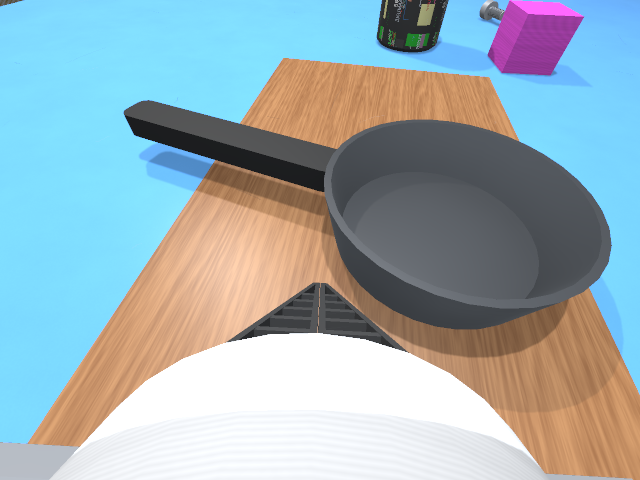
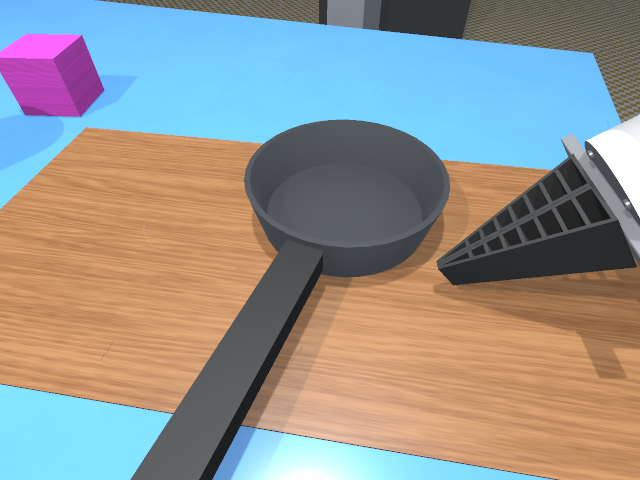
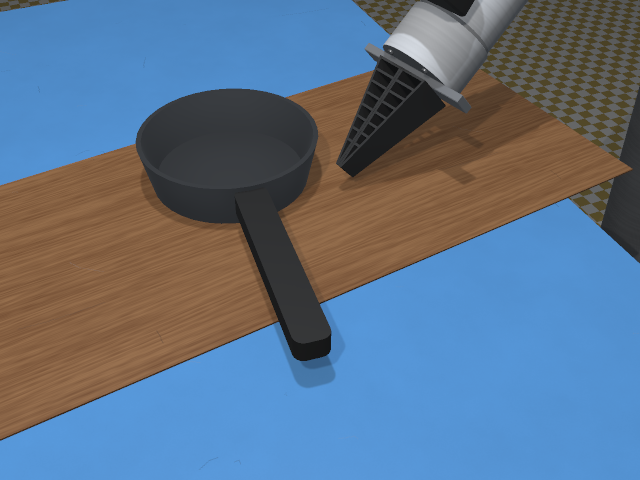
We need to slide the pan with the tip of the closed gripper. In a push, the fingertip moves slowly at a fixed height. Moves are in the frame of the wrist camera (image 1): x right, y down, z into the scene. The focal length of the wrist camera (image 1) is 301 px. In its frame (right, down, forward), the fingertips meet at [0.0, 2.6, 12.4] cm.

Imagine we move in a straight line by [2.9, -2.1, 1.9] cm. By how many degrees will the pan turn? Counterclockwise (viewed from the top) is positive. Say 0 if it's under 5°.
0
